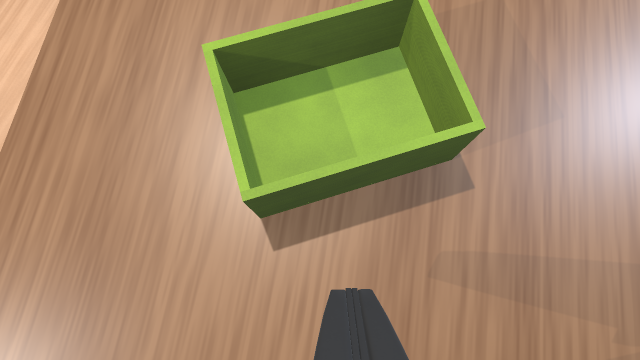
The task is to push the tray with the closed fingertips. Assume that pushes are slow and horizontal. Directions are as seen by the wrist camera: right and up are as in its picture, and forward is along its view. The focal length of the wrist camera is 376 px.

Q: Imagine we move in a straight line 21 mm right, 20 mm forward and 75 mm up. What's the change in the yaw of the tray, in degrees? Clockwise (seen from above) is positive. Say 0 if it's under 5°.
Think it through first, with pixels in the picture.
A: The push goes from (351, 299) to (395, 110).
In the picture, it goes mostly up.
The center of mass is at (336, 111). Projected to the push's height, it's at (338, 90).
The push's line passes right of the center of mass.
Pushing up, right of the center of mass, turns it counterclockwise.
Answer: -21

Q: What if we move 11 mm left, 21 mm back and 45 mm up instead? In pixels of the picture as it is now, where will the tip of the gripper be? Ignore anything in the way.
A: (323, 180)

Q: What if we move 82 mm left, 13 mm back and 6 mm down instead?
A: (114, 329)

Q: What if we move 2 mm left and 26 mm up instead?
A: (345, 230)

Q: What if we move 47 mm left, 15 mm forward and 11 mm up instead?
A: (234, 262)

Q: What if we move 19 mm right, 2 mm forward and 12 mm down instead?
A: (401, 329)
